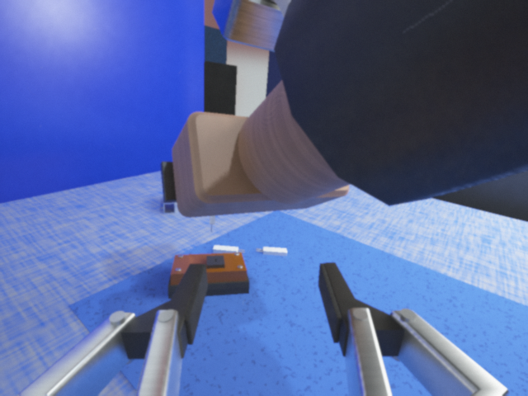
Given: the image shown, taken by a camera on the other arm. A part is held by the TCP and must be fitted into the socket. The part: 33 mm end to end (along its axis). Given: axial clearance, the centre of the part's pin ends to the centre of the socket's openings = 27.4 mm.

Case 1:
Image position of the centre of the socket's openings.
(215, 260)
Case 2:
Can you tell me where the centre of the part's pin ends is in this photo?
(211, 231)
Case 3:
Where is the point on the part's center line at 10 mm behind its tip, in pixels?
(212, 220)
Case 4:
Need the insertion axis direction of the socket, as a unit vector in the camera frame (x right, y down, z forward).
[-0.05, 0.97, 0.23]
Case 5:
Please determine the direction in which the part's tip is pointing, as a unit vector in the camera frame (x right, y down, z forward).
[-0.10, 0.96, 0.26]
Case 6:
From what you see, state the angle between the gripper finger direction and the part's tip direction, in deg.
61°
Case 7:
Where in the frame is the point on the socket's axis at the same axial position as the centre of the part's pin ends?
(215, 230)
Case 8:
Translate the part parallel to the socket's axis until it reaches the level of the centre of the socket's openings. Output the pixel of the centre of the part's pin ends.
(211, 260)
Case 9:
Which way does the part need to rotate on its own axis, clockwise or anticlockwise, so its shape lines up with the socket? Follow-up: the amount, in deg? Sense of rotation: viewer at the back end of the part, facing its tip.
Unclear from this view: somewhere between 14° clockwise and 66° anticlockwise. I'd look again from closer, or from another side.
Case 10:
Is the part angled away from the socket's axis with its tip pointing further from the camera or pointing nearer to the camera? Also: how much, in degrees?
Can't tell exactly from this view: probably between 3° nearer and 35° further. A closer look or another angle would help.
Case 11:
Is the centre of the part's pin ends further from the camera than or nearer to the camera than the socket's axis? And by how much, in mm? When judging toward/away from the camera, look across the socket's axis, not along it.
0 mm
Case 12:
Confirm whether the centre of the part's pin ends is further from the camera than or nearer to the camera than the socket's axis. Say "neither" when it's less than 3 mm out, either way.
neither
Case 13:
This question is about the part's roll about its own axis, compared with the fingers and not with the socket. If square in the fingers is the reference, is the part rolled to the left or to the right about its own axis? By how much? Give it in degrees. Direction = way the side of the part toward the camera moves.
Hard to tell from this view: somewhere between 43° left and 38° right. I'd look again from closer, or from another side.
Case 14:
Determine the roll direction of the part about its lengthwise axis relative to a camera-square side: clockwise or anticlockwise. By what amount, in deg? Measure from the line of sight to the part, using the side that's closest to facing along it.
Hard to tell from this view: somewhere between 9° clockwise and 72° anticlockwise. I'd look again from closer, or from another side.
